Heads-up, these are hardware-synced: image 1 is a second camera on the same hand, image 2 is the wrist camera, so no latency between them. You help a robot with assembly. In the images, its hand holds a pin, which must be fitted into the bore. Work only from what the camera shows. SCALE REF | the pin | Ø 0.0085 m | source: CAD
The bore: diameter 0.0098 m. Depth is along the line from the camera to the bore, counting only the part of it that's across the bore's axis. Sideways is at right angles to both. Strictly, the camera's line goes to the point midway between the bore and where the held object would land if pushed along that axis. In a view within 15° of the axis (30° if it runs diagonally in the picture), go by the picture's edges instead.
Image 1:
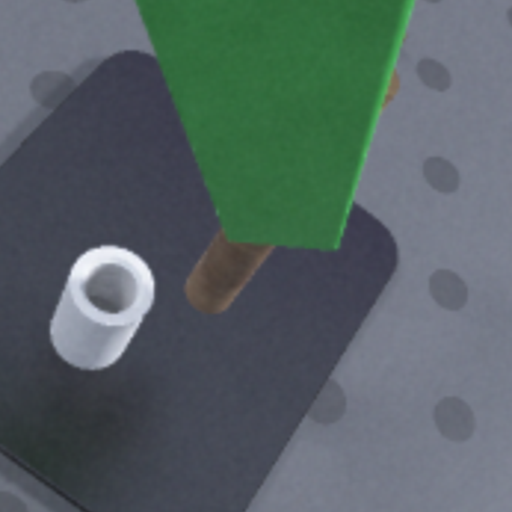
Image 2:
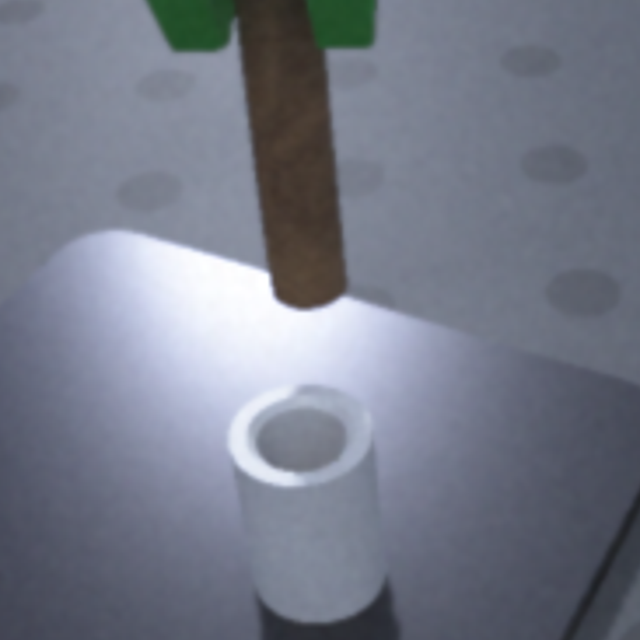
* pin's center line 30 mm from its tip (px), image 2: (282, 49)
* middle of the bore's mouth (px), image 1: (112, 285)
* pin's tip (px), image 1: (208, 291)
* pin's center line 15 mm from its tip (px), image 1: (236, 252)

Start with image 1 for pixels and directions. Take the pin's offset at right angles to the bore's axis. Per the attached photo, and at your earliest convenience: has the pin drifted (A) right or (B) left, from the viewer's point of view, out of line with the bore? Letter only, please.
A

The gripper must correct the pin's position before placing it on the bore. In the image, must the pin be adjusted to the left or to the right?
To the left
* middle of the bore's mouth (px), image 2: (300, 433)
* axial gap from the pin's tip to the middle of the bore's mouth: 7 mm

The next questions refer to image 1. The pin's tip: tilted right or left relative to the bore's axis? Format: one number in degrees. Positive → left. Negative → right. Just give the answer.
0
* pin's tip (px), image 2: (309, 285)
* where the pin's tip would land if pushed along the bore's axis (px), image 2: (314, 335)
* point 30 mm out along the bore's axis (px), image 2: (271, 202)
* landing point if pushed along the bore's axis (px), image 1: (197, 307)
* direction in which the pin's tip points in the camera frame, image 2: [0.01, 0.80, 0.59]
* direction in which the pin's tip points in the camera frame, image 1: [-0.37, 0.27, 0.89]

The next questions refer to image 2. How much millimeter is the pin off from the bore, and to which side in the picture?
3 mm to the right

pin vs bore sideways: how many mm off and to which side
3 mm, right
